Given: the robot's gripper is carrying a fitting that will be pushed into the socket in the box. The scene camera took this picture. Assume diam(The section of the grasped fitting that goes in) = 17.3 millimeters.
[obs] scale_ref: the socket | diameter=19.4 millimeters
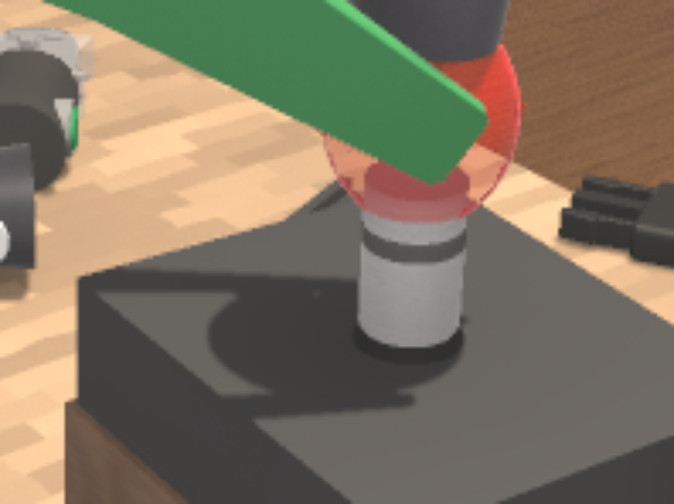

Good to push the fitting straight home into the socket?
Yes. It's lined up and straight, so slide it straight in.

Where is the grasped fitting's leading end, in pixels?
(408, 323)

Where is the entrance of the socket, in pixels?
(408, 336)

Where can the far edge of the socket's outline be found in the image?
(409, 308)

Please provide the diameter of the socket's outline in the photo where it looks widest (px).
114 px

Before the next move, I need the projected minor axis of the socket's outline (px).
56 px

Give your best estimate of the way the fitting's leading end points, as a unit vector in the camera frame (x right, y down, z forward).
[-0.07, 0.91, 0.41]

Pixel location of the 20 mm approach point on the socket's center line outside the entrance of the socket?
(414, 231)

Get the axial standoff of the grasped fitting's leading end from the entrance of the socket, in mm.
2 mm

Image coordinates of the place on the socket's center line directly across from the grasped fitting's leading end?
(408, 323)

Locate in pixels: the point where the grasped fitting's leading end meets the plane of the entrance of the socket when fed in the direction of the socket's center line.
(408, 336)
